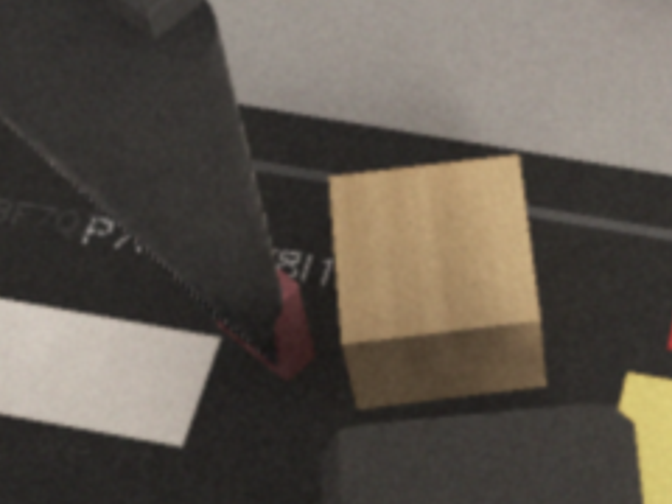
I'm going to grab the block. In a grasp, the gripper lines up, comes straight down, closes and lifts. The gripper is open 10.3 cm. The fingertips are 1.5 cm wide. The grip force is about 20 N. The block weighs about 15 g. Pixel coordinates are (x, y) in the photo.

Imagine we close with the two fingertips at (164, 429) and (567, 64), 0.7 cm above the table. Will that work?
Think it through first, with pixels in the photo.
Way in: clear.
The fingers overlap it by 1.5 cm from their tips.
They meet a corner or a slope.
That's too steep for friction to hold.
Answer: No
